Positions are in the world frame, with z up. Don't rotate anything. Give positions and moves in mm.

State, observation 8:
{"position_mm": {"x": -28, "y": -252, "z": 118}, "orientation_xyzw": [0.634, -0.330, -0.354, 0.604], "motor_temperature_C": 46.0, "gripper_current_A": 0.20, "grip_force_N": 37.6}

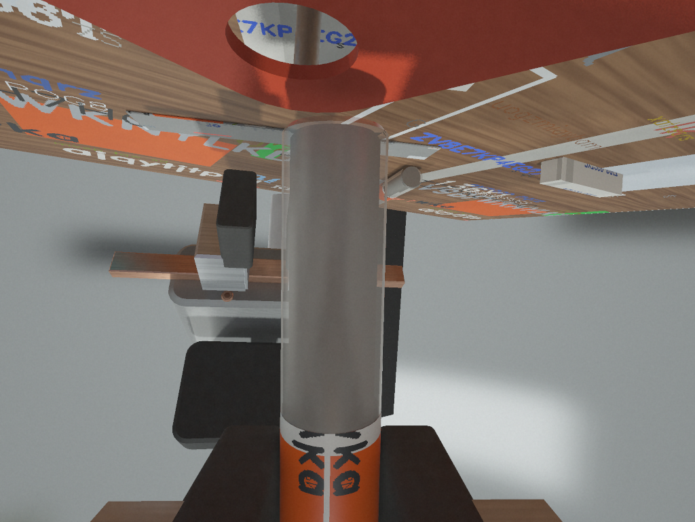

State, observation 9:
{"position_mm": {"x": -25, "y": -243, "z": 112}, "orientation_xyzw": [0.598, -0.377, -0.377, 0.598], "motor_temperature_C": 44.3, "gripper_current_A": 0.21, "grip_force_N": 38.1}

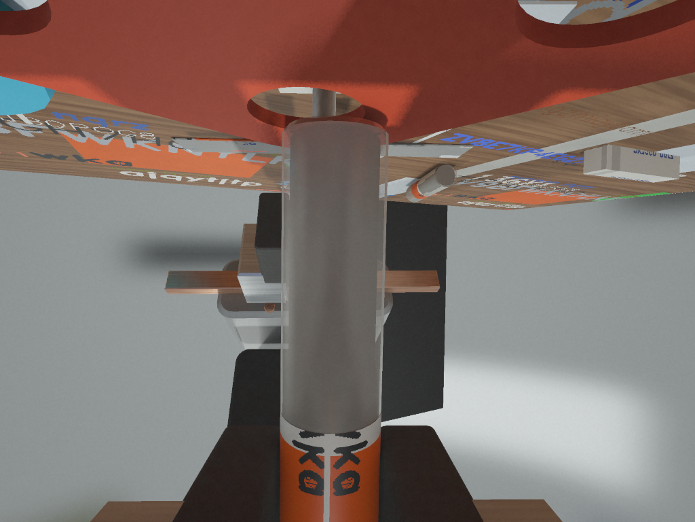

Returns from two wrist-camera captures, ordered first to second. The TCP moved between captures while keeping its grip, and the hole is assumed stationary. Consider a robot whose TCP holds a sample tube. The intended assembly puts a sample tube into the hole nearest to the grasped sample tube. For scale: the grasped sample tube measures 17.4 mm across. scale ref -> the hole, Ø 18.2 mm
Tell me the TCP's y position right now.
-243 mm
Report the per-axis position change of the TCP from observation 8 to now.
{"x": 3, "y": 9, "z": -6}
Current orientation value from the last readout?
[0.598, -0.377, -0.377, 0.598]
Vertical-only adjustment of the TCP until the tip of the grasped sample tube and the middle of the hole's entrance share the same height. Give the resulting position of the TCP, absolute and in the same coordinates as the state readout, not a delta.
{"x": -25, "y": -243, "z": 110}
